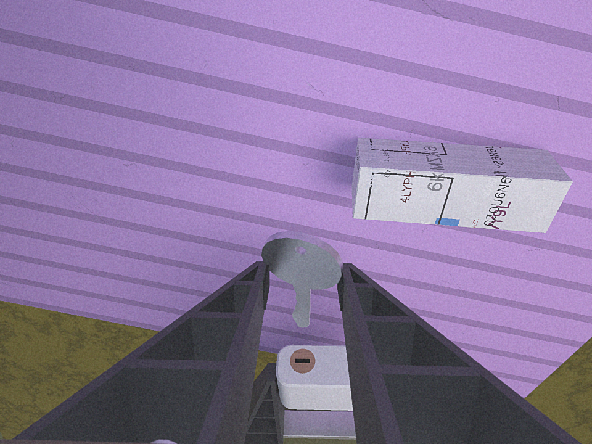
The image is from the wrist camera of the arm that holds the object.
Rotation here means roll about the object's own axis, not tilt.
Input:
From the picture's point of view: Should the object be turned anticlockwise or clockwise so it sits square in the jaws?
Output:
Anticlockwise
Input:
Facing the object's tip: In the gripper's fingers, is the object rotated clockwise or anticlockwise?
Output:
Anticlockwise
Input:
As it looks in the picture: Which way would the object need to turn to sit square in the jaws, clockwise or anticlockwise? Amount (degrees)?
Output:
15° anticlockwise
